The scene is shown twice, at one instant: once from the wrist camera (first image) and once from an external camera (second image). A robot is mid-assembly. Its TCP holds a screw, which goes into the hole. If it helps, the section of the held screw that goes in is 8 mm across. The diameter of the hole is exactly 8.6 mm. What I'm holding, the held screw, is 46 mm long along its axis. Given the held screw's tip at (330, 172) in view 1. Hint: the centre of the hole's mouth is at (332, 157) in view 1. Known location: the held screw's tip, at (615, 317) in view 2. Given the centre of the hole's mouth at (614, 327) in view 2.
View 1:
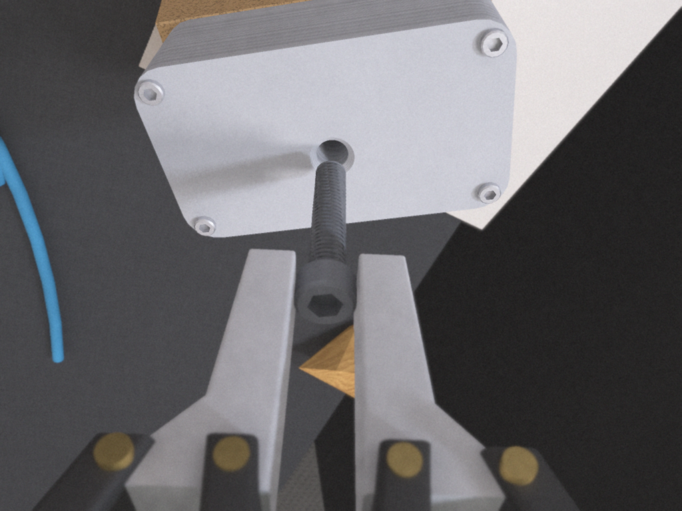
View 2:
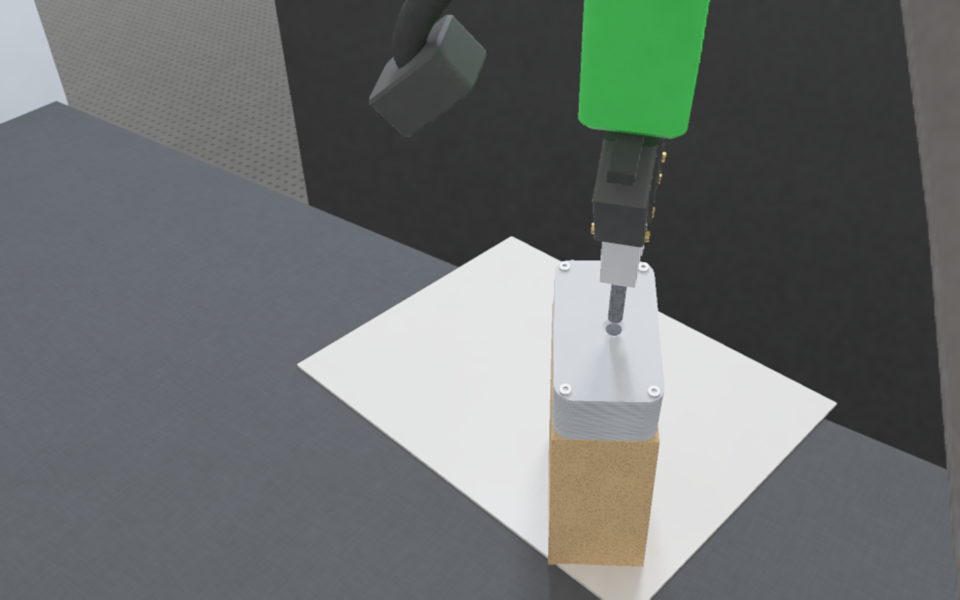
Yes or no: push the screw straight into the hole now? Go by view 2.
Yes. It's lined up and straight, so guide it straight in.
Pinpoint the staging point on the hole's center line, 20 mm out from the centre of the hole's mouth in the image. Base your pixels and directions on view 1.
(330, 201)
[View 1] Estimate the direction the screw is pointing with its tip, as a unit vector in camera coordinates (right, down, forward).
[0.01, -0.67, 0.74]
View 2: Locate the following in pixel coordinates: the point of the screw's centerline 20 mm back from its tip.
(618, 290)
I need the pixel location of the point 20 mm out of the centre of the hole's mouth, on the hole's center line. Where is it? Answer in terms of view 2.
(616, 300)
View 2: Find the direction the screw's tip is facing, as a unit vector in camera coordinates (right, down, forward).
[0.03, 0.67, 0.74]
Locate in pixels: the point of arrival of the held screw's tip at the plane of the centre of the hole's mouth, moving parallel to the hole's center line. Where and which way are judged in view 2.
(614, 327)
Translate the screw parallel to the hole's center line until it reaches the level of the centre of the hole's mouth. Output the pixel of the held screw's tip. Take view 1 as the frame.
(331, 157)
